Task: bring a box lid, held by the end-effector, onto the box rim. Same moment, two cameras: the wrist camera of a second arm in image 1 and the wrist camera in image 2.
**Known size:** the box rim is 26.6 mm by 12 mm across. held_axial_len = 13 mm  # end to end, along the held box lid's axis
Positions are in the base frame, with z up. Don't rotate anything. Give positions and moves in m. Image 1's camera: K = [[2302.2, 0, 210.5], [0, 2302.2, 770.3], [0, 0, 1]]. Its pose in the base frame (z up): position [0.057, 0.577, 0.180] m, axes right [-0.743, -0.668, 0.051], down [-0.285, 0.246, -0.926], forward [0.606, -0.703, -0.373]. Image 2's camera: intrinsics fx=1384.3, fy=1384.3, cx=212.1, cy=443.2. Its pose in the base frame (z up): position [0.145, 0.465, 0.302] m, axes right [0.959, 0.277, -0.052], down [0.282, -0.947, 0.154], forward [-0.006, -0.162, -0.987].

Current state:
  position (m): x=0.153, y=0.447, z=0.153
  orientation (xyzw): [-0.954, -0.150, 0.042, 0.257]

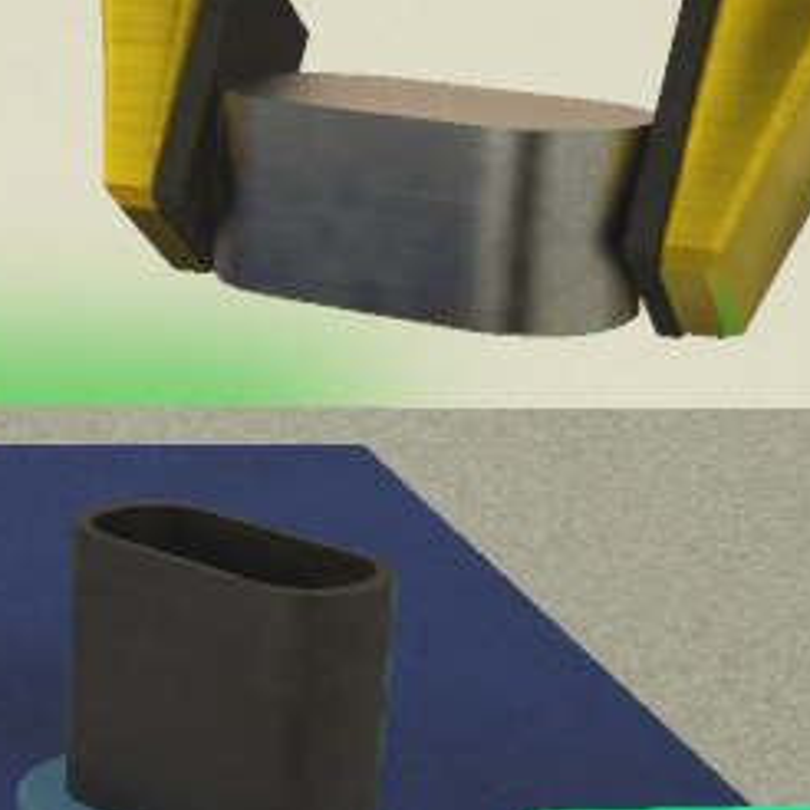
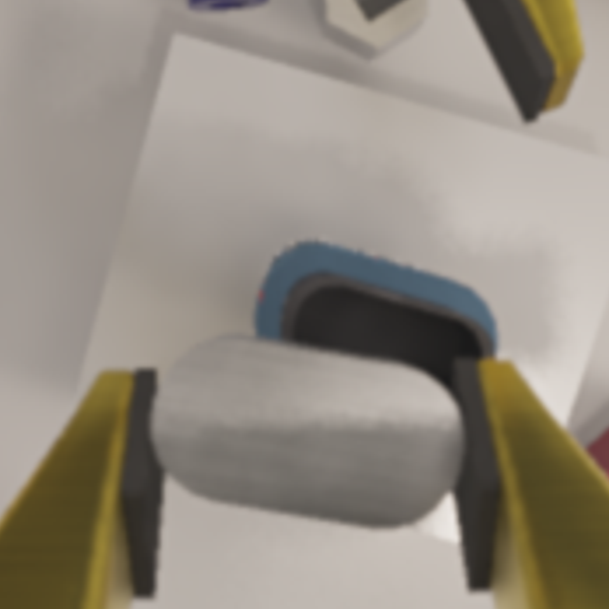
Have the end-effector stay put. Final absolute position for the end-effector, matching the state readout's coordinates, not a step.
x=0.153, y=0.447, z=0.153

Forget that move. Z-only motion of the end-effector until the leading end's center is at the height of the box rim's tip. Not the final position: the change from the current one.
x=0.000, y=0.000, z=-0.018
